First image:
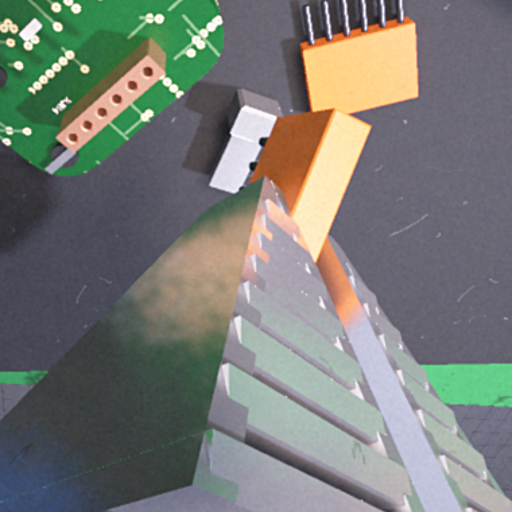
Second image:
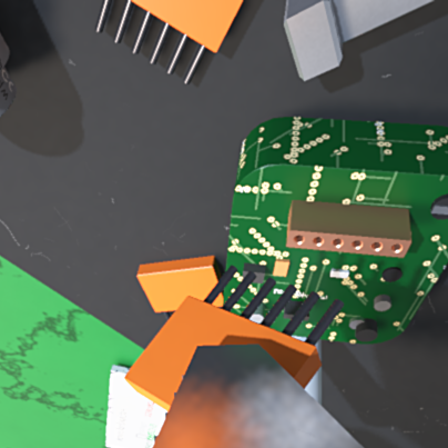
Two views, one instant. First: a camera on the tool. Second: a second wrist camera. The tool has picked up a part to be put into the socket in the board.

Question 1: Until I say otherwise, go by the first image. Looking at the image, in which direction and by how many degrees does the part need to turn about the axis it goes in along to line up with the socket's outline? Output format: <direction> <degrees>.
clockwise 21.3

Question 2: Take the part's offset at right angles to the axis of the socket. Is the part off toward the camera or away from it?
away

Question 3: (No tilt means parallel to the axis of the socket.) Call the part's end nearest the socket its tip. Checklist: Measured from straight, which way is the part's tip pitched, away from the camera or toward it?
The tip is pitched 30.3° away from the camera.

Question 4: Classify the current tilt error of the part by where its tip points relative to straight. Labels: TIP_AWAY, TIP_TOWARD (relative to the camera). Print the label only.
TIP_AWAY

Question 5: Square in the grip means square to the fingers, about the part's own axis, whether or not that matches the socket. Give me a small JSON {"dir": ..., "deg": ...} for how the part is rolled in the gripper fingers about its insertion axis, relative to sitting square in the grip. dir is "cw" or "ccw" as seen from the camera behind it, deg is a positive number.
{"dir": "ccw", "deg": 14.7}

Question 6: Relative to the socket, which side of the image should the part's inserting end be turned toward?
Right

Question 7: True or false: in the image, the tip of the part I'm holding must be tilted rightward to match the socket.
True

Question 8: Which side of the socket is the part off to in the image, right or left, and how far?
Right, 27.7 mm

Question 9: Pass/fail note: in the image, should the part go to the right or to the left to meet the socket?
To the left
